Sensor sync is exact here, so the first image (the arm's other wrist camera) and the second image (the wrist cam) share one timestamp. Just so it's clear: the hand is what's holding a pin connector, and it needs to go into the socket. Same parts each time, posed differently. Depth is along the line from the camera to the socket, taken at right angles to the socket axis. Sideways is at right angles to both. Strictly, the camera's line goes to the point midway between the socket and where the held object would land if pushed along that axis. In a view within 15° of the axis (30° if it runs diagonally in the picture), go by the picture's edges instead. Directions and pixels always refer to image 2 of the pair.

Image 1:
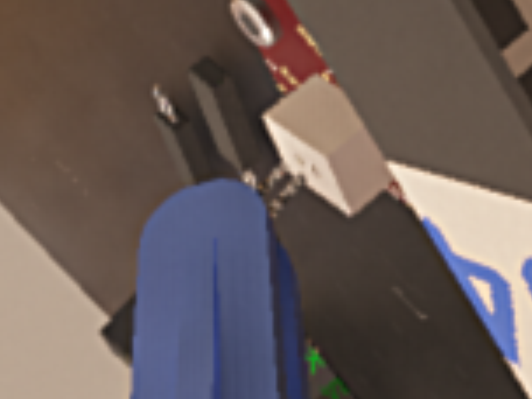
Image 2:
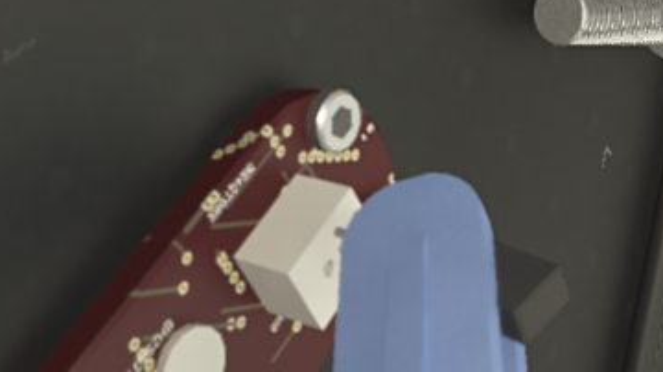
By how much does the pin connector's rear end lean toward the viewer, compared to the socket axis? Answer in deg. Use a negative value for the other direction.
7
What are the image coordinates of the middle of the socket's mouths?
(336, 258)

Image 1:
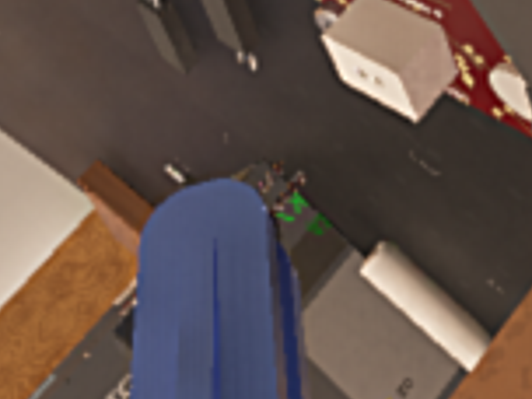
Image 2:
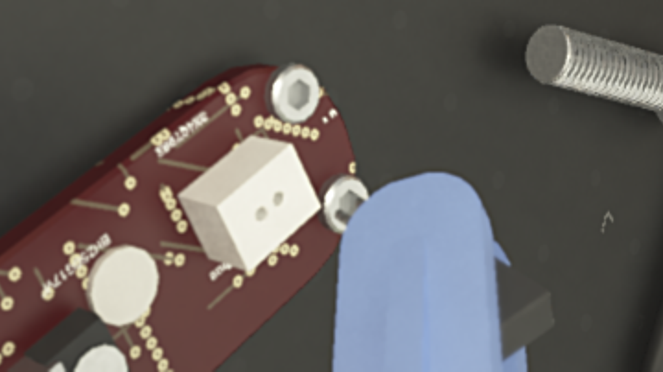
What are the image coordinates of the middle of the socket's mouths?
(270, 206)

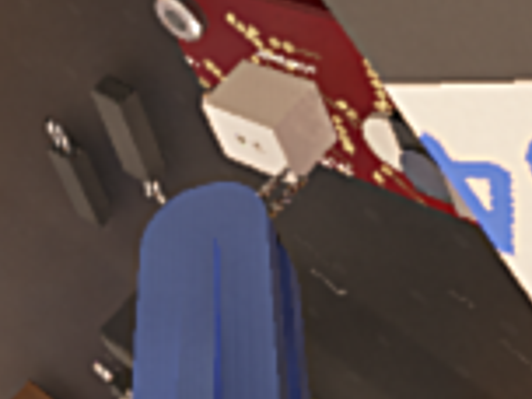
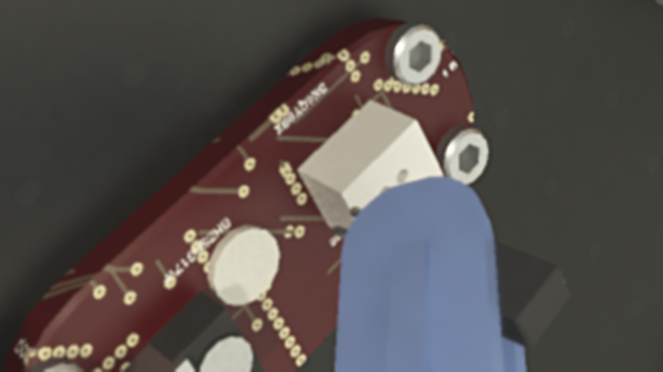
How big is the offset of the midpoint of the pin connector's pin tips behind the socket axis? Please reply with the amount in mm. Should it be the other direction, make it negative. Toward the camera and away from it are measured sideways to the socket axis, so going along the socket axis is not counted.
-4.2
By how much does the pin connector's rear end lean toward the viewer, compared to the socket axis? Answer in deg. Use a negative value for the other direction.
-1
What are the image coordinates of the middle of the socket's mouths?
(394, 185)

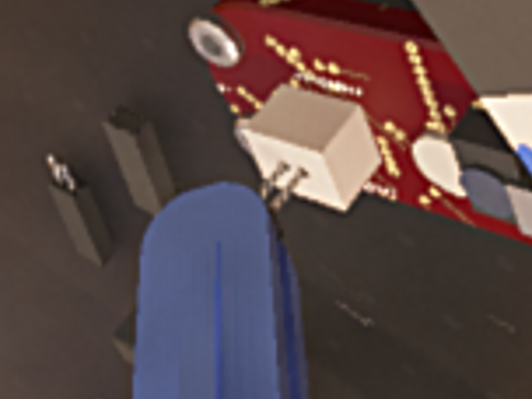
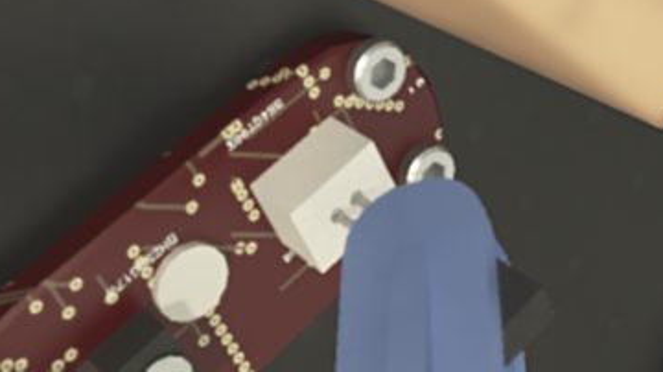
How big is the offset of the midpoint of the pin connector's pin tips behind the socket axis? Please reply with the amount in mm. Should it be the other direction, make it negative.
0.0
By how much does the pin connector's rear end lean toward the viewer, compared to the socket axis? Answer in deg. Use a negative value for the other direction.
0
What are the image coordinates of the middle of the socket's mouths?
(347, 207)

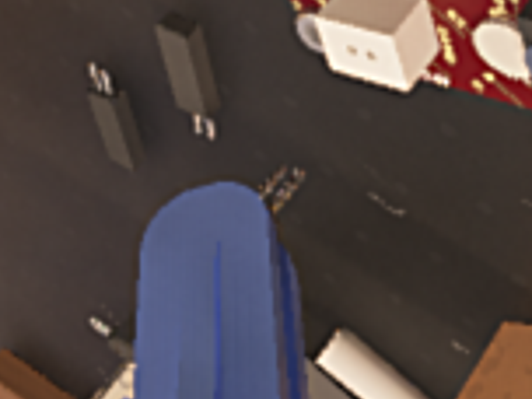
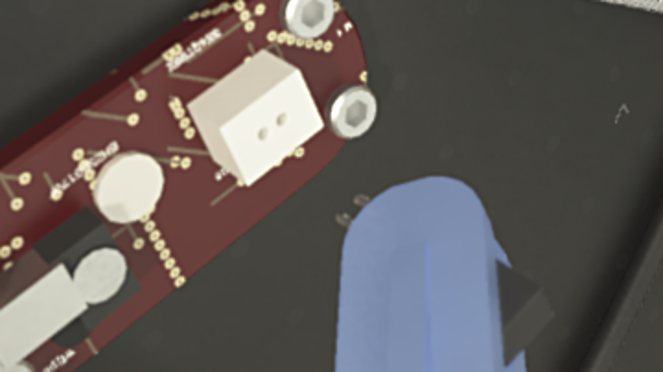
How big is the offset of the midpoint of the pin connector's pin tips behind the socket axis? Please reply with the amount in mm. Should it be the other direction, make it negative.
-1.1
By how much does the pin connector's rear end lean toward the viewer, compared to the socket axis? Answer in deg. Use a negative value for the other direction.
0
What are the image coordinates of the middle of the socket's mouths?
(273, 127)

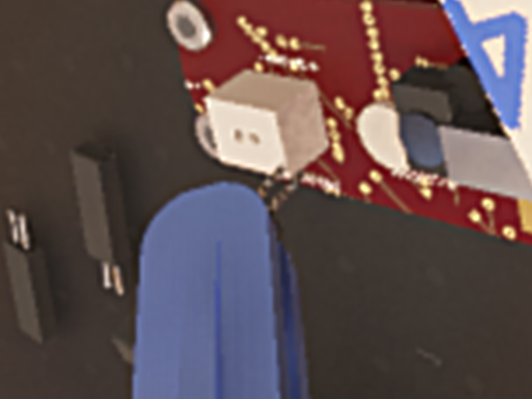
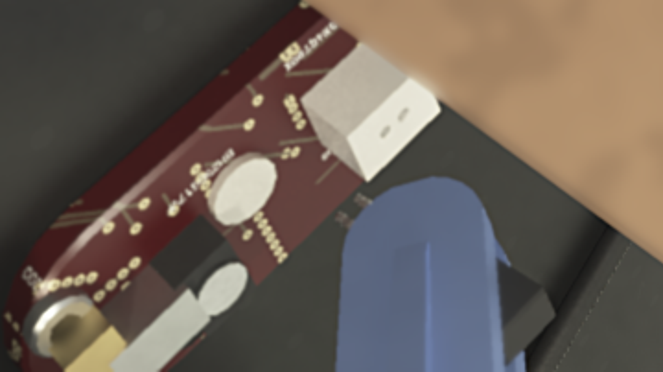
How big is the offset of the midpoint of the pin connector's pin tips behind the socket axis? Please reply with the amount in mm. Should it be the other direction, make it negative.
-2.7
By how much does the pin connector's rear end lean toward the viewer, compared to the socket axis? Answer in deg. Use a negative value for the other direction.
14
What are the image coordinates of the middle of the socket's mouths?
(395, 123)
